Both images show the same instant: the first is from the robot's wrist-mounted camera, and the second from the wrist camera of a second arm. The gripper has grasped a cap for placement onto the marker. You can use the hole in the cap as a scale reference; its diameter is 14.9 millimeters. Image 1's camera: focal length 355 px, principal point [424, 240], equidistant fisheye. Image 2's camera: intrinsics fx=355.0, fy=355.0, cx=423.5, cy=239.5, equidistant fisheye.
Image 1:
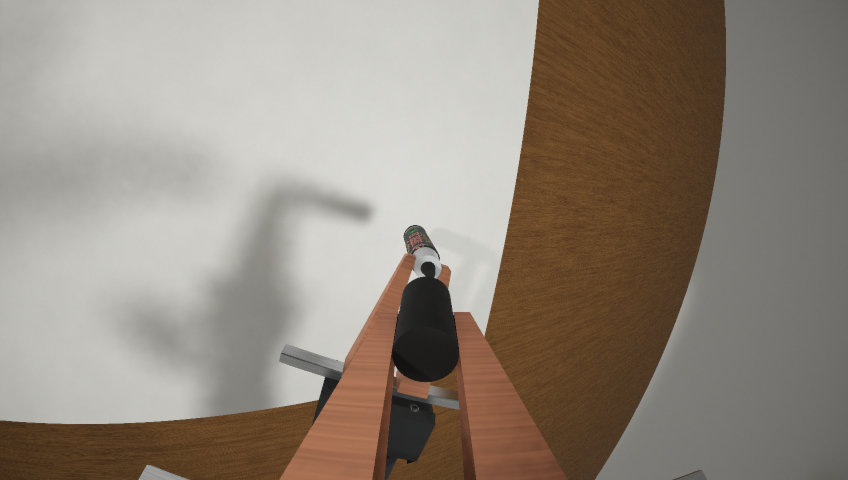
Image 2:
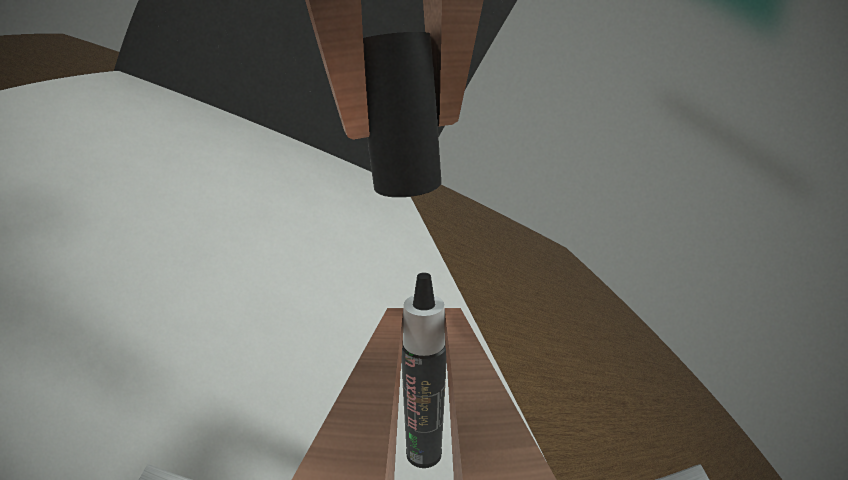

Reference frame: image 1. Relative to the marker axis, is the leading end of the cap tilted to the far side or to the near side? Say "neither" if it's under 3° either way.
neither
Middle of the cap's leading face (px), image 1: [426, 298]
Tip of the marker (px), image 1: [430, 274]
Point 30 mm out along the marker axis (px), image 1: [440, 299]
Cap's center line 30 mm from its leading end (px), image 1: [425, 342]
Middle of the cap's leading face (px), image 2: [407, 185]
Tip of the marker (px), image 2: [424, 275]
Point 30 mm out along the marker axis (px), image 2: [424, 172]
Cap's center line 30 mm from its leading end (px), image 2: [395, 66]
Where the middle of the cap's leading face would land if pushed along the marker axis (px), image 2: [409, 279]
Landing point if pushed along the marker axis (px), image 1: [419, 276]

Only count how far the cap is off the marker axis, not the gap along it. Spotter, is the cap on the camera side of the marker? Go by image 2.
Yes

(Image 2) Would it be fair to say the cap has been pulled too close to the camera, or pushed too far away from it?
pulled

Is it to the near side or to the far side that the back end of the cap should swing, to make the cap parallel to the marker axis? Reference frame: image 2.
Far side

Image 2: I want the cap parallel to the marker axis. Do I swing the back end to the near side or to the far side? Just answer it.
Far side
